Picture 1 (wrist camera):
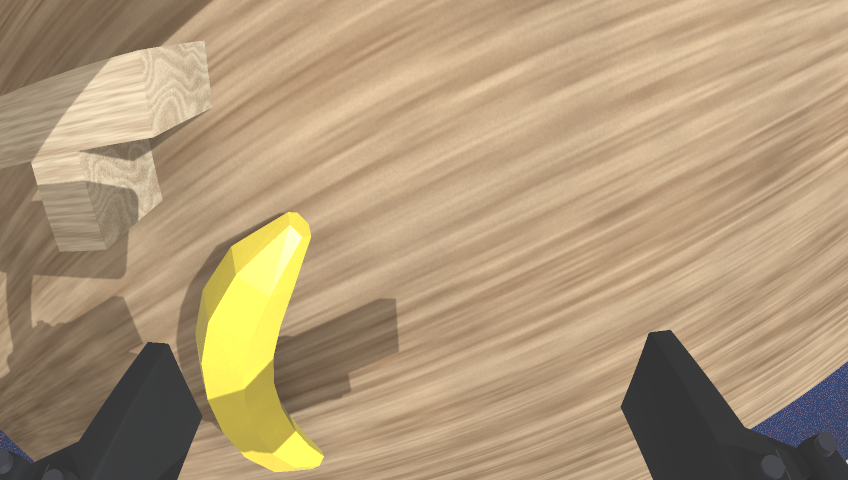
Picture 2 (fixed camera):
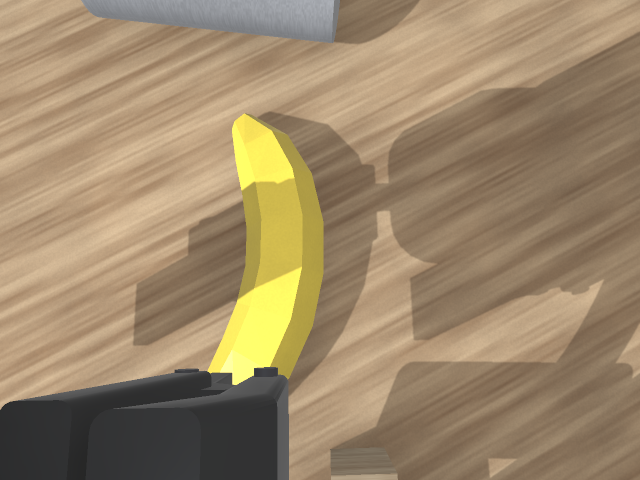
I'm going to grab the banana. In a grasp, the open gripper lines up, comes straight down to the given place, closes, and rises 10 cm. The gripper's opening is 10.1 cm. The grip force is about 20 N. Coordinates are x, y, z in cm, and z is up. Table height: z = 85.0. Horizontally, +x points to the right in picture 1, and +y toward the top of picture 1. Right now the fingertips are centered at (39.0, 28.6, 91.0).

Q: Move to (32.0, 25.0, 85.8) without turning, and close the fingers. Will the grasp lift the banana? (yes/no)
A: yes

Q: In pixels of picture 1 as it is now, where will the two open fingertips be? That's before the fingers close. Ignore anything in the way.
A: (119, 340) and (353, 350)

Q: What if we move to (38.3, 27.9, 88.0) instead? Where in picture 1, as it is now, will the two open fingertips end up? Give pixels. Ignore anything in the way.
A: (212, 326) and (564, 320)

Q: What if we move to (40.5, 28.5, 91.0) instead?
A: (246, 391) and (684, 368)

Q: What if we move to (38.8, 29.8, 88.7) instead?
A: (202, 282) and (604, 272)
